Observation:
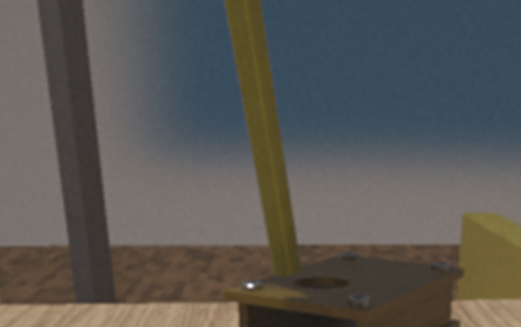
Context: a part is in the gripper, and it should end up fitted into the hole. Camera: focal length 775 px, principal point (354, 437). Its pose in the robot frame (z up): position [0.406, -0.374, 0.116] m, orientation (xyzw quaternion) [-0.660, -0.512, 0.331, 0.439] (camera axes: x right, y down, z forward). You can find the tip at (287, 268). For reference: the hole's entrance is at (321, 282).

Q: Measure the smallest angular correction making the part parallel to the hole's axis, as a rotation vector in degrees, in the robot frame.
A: [-11, -19, 0]
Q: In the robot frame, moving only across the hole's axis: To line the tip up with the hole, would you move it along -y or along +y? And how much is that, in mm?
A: +y, 10 mm
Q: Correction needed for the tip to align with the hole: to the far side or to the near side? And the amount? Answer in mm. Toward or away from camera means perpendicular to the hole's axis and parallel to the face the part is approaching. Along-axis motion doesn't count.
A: Hard to tell from this view: probably between 1 mm to the far side and 11 mm to the far side. A closer look or another angle would help.
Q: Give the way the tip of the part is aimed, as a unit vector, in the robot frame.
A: [-0.32, 0.18, -0.93]
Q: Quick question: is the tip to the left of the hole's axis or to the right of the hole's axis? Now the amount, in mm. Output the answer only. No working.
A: left, 10 mm
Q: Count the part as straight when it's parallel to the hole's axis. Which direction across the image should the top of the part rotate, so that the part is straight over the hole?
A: Right
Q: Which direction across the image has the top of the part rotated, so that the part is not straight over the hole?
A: Left
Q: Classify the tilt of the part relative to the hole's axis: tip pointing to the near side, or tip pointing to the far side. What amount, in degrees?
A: far side, 20°
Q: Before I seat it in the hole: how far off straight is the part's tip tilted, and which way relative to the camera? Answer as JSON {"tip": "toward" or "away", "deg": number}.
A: {"tip": "away", "deg": 20}
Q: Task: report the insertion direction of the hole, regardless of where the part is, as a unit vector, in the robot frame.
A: [0.00, 0.00, -1.00]
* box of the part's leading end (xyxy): [273, 261, 301, 276]
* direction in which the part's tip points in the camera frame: [0.09, 0.72, 0.69]
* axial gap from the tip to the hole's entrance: 4 mm
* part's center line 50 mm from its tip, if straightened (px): (283, 68)
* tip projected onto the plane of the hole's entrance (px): (287, 284)
